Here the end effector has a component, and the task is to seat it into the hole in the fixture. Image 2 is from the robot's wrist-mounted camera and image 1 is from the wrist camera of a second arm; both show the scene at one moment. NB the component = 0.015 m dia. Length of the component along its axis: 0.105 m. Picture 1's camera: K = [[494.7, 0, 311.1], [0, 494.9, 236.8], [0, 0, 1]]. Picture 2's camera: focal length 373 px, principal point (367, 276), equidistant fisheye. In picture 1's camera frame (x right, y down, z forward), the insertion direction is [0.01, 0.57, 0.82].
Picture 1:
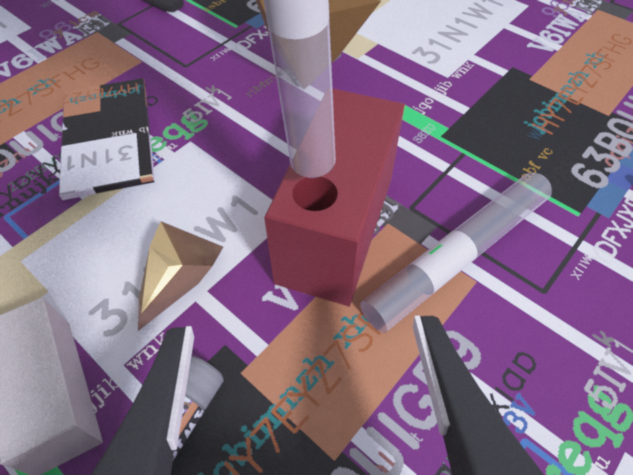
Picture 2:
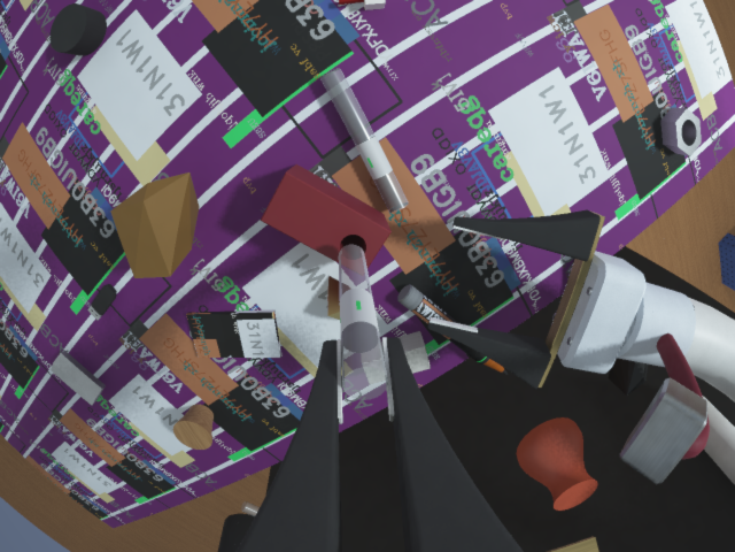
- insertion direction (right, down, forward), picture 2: [-0.05, -0.38, 0.92]

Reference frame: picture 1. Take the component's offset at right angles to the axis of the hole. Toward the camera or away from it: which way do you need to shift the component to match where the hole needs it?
Toward

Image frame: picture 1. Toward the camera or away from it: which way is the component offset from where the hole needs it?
Away
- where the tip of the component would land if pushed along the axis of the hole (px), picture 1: (313, 190)
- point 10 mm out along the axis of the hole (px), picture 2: (353, 252)
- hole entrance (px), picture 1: (315, 193)

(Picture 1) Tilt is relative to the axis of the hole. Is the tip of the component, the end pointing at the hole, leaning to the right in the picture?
Yes

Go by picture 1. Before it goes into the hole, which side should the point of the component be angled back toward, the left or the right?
It should be angled back toward the left.
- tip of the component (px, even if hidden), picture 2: (351, 256)

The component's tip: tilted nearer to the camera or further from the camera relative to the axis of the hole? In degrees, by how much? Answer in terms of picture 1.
2° further

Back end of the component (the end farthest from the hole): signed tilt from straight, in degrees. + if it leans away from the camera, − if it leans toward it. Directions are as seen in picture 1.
-2°
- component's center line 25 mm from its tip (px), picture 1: (307, 105)
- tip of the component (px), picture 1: (313, 161)
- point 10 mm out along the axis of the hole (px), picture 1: (314, 174)

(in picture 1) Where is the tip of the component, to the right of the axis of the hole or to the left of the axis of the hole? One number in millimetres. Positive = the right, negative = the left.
-0.6
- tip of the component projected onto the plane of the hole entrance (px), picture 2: (351, 247)
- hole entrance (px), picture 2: (353, 247)
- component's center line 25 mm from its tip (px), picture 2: (353, 275)
